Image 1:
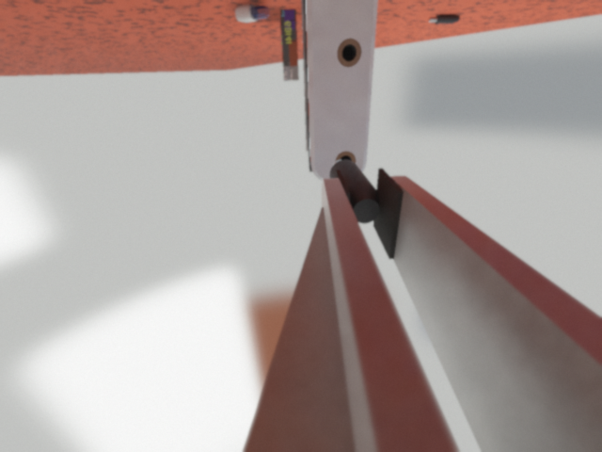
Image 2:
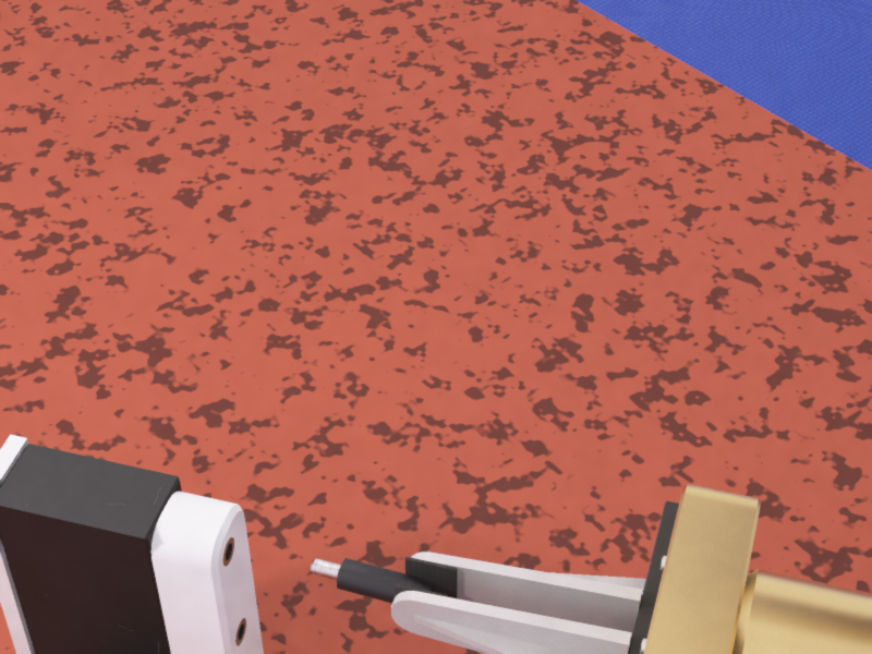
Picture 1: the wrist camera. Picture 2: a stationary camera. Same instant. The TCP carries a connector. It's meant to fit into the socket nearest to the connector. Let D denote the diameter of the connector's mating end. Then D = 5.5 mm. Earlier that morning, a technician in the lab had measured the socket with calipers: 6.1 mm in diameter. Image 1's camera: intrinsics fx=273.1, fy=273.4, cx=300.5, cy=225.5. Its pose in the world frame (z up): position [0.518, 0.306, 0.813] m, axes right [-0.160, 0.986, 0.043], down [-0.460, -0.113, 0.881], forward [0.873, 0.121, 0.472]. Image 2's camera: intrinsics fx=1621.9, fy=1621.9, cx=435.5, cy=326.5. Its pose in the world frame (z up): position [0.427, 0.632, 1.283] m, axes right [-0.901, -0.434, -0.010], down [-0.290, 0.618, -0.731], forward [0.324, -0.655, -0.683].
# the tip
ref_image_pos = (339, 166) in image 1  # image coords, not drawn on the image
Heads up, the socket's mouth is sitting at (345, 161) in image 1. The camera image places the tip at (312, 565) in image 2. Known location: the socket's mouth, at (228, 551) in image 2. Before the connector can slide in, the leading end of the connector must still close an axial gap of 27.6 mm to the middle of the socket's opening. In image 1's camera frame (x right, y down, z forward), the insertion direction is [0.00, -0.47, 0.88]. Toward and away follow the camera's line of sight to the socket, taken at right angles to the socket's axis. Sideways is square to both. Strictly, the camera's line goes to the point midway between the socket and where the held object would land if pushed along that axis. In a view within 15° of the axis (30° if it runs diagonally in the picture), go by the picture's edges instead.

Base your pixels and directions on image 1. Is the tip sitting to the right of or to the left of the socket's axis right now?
left
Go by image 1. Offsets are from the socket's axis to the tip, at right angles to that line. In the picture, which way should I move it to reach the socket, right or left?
right
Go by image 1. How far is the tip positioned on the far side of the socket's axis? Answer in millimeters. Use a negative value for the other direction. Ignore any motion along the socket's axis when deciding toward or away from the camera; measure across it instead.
-8.1
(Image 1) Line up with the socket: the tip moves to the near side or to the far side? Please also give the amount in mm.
far side, 8.1 mm
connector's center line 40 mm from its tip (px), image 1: (363, 207)
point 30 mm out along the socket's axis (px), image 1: (356, 181)
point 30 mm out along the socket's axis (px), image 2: (311, 570)
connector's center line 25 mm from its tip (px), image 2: (380, 583)
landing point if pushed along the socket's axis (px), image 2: (237, 548)
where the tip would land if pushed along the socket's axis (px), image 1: (332, 150)
